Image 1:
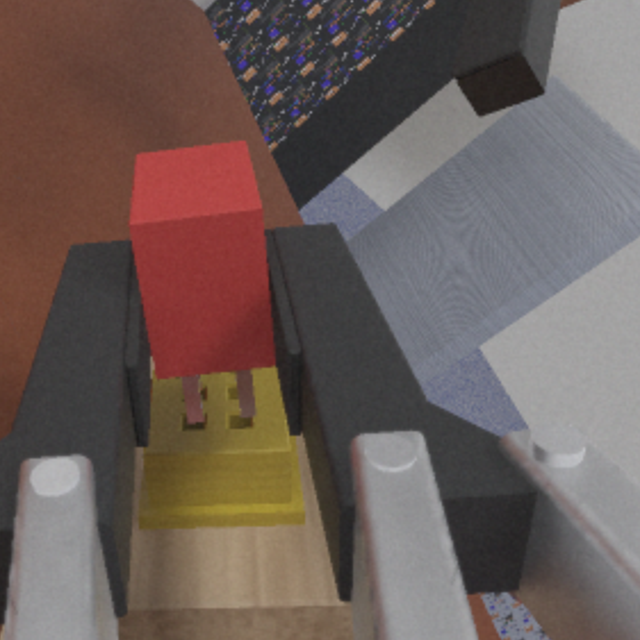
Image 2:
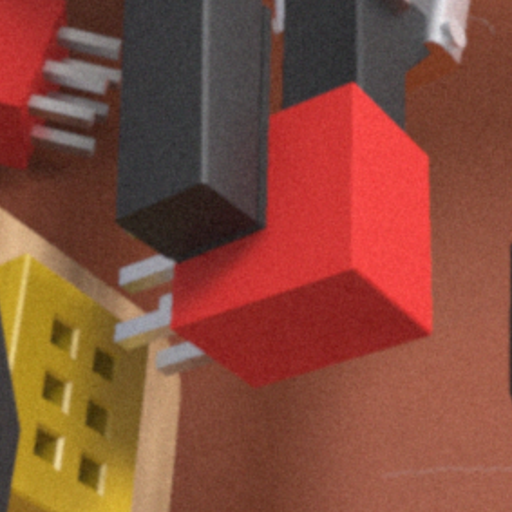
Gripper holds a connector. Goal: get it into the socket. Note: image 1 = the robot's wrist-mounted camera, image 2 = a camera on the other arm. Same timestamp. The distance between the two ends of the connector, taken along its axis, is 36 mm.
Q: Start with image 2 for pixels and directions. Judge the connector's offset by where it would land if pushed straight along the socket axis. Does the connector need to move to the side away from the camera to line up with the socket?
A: No
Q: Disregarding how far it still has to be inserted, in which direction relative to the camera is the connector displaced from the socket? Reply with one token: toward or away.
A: away
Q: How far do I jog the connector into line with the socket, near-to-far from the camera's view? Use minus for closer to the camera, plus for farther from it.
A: -7 mm
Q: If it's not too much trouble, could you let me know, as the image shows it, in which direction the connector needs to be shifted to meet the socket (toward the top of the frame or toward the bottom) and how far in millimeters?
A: Toward the bottom of the frame, 10 mm
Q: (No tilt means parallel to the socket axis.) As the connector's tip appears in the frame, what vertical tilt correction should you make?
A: Tip tilted down
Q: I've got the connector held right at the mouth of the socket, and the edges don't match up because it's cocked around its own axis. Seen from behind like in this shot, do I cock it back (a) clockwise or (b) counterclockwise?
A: a
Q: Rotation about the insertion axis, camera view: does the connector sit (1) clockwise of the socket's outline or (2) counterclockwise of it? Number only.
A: 2
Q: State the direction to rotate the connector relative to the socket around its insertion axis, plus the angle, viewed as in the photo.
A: clockwise, 3°
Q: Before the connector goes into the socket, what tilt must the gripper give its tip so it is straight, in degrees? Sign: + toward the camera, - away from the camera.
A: -2°
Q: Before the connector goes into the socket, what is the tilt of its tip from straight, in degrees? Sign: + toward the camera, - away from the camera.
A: +2°
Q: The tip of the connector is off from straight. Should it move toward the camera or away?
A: away
